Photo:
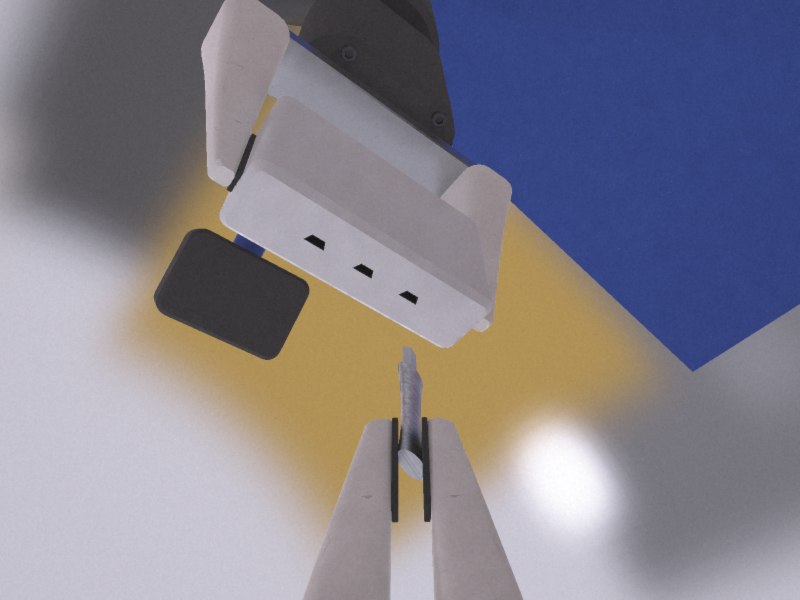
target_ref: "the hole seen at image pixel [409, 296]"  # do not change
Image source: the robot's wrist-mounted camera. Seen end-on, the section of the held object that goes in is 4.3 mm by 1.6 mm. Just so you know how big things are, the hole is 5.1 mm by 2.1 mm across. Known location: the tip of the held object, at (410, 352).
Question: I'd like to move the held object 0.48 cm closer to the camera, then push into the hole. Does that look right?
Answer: Not yet. Turn the held object 30° counterclockwise, as seen from its tail end. Then make that move, and push it straight in.
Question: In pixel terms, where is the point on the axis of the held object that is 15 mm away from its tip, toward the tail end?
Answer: (410, 405)
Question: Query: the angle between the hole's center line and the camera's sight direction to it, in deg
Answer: 39
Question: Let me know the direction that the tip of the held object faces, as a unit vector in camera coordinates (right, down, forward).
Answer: [0.00, -0.63, 0.77]
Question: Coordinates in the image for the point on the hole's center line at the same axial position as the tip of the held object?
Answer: (410, 335)
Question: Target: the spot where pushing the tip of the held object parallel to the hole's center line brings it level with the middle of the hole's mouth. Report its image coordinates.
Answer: (409, 313)
